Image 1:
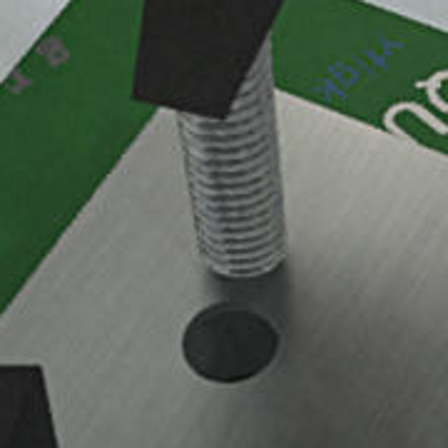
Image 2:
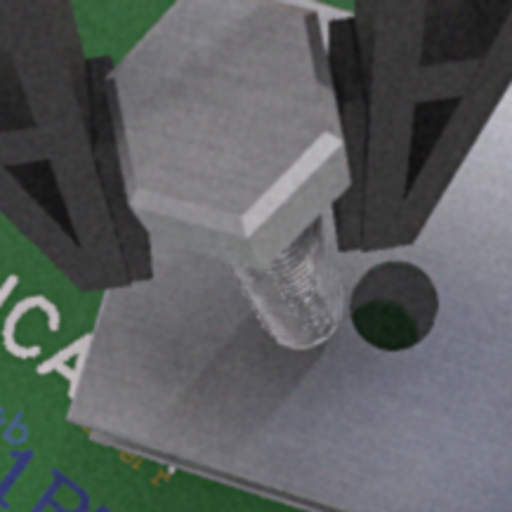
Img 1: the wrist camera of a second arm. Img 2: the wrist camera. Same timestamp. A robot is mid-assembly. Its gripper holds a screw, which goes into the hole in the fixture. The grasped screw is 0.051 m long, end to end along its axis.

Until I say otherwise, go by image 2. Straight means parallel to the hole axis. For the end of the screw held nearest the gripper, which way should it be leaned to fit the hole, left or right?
right
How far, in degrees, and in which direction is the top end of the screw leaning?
8° to the left
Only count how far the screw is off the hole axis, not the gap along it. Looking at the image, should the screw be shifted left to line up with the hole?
No
